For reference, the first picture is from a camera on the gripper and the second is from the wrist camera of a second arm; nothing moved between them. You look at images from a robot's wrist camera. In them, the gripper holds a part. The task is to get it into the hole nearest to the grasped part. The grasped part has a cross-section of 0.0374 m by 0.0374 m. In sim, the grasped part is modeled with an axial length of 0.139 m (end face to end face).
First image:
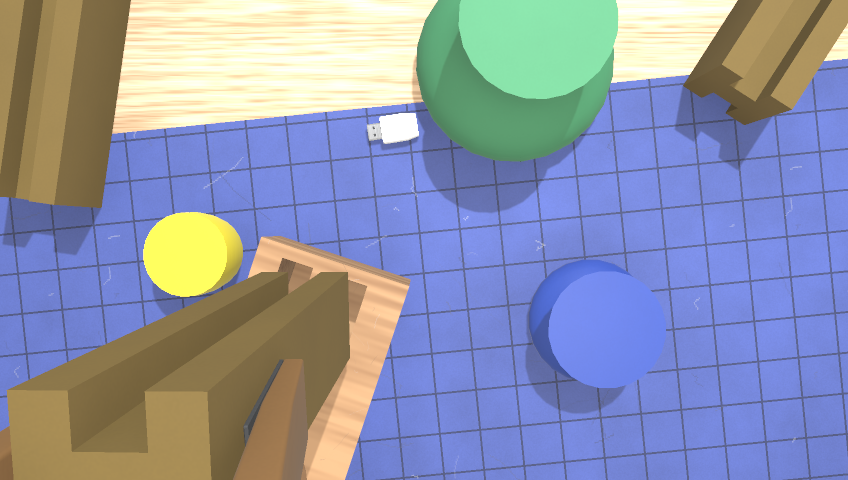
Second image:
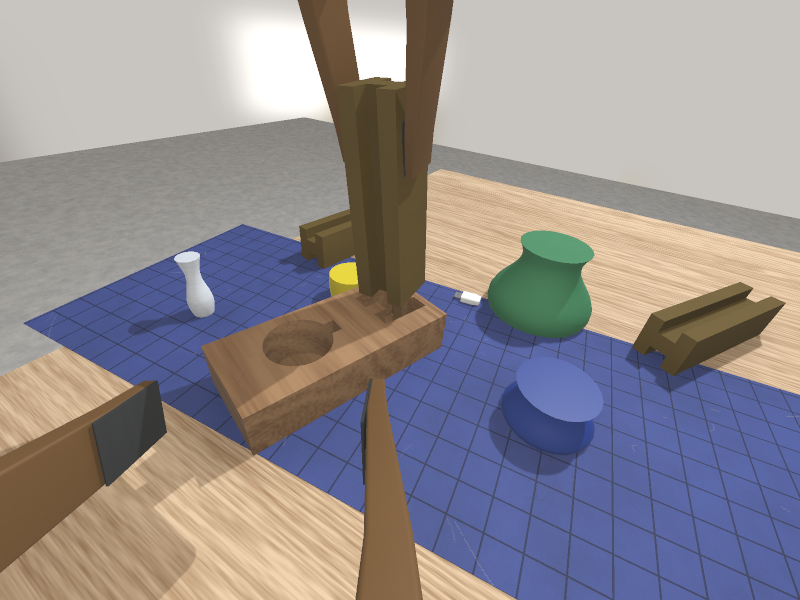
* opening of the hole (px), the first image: (310, 314)
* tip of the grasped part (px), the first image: (305, 315)
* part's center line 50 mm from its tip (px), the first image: (268, 348)
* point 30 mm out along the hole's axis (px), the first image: (295, 325)
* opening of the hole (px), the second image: (390, 301)
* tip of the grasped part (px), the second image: (392, 287)
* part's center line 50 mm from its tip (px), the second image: (390, 229)
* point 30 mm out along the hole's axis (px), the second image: (391, 269)
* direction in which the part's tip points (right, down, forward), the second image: [0.02, 0.79, 0.61]
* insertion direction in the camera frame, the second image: [-0.07, 0.81, 0.58]
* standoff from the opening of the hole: 13.1 mm
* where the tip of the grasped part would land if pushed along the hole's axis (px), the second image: (391, 300)
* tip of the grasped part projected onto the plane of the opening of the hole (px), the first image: (311, 310)
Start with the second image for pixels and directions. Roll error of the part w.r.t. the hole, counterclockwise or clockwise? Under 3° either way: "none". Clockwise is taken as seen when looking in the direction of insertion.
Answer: counterclockwise
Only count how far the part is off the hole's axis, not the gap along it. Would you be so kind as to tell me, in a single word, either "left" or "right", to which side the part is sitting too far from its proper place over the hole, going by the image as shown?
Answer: right
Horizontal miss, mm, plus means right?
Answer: 1.3 mm
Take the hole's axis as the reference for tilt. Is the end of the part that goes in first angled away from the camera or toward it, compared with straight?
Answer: away
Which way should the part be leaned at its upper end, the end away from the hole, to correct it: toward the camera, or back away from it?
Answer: Back away from it
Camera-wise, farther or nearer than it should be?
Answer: Farther
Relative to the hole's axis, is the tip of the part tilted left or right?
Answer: right
